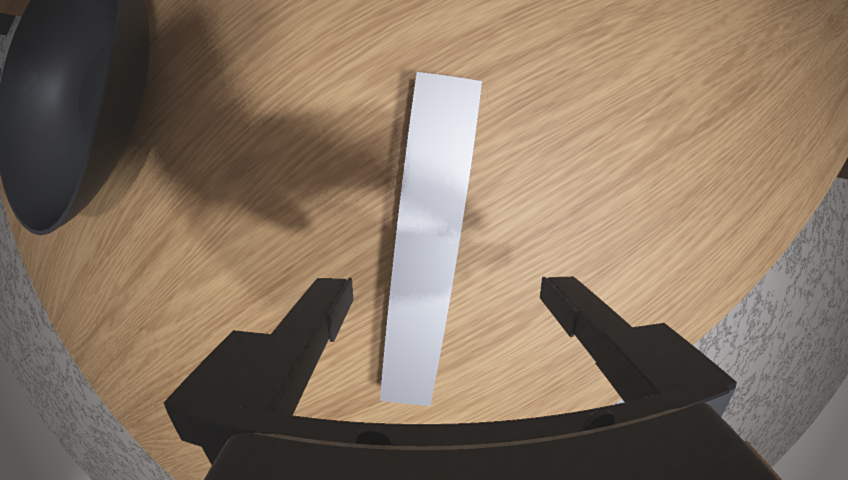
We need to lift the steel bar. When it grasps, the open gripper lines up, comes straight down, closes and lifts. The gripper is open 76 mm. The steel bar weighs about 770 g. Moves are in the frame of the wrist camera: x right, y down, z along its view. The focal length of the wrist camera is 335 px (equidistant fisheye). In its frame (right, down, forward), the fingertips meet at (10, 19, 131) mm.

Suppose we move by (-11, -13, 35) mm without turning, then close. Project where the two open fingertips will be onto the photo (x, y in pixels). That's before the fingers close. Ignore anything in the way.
(346, 252) and (497, 252)

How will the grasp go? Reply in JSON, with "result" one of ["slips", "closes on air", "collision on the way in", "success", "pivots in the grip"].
{"result": "closes on air"}

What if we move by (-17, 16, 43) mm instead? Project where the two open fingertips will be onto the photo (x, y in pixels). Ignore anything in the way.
(339, 306) and (481, 306)

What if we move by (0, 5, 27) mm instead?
(364, 290) and (521, 289)

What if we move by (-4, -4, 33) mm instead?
(358, 272) and (511, 271)

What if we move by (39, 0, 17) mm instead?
(447, 283) and (600, 279)
